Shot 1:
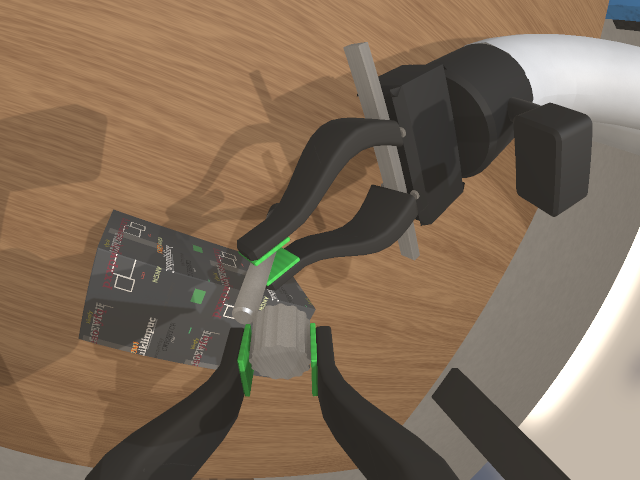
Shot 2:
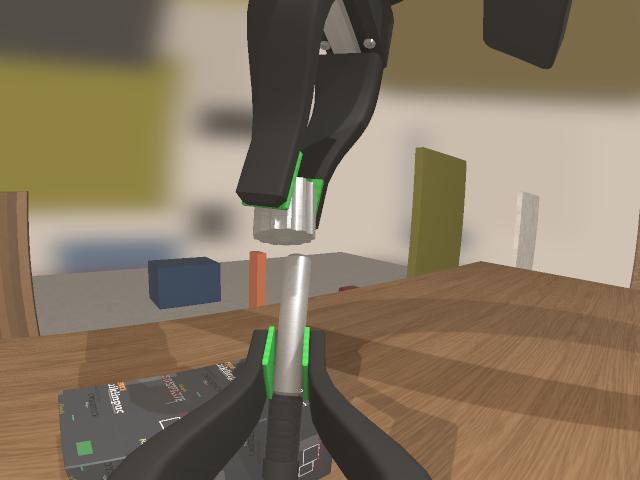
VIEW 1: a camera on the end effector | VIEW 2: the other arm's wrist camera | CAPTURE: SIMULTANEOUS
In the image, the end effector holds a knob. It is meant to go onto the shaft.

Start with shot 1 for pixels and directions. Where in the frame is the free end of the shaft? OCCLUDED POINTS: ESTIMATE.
[243, 317]
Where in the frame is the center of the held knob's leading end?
[281, 323]
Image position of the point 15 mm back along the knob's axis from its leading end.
[280, 361]
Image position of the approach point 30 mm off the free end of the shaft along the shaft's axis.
[218, 395]
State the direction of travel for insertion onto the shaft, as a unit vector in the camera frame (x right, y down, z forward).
[0.08, -0.56, 0.83]
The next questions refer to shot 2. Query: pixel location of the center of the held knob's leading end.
[283, 237]
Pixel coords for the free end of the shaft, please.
[298, 256]
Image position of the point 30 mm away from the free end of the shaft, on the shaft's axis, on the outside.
[306, 176]
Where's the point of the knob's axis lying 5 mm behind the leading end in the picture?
[284, 221]
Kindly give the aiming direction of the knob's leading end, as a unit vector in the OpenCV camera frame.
[0.00, 0.96, -0.27]
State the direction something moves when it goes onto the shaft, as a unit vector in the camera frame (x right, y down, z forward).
[-0.07, 0.93, -0.37]
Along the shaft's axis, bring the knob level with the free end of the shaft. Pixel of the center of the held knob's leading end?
[283, 241]
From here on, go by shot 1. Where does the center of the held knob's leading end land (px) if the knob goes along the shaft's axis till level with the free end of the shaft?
[282, 320]
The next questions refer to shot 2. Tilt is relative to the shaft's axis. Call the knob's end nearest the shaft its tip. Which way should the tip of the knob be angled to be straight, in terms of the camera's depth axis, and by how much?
Toward the camera, 5.8°
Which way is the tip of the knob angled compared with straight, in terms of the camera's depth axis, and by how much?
Away from the camera, 5.8°
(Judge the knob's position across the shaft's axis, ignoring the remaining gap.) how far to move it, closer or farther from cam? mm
farther, 12.1 mm
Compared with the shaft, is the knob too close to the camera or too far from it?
Too close
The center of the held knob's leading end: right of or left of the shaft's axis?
left
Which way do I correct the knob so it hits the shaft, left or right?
right
